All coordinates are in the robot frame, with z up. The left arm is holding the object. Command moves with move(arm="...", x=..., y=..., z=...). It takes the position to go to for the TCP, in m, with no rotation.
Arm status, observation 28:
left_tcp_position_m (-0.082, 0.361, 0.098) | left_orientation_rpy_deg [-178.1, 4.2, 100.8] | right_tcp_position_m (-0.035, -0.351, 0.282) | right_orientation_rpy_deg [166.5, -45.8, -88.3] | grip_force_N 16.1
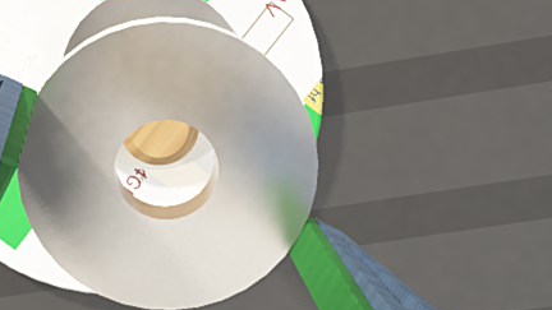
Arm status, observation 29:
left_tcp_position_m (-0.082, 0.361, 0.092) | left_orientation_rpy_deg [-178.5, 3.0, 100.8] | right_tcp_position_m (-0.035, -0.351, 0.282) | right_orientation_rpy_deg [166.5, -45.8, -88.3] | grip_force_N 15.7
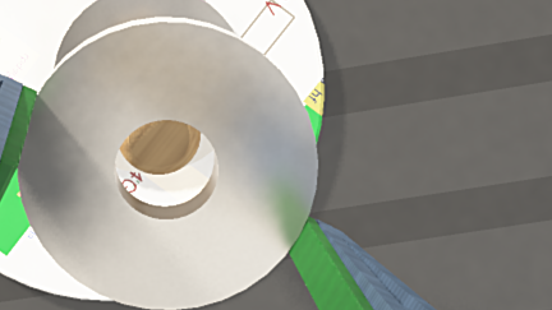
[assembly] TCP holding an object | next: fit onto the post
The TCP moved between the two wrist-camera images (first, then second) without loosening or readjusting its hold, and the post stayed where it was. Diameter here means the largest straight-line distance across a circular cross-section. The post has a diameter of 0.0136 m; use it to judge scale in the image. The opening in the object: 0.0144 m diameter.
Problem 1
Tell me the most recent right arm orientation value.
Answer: [166.5, -45.8, -88.3]
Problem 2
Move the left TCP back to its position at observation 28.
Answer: move(arm="left", x=-0.082, y=0.361, z=0.098)
